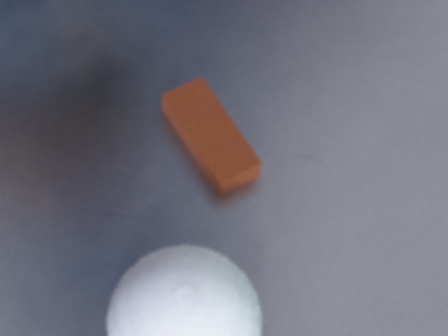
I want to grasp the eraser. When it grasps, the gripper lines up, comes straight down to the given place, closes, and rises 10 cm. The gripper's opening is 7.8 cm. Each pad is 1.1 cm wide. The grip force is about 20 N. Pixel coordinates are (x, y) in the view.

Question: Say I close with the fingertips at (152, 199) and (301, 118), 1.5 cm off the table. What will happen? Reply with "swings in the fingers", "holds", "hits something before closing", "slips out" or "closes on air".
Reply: closes on air
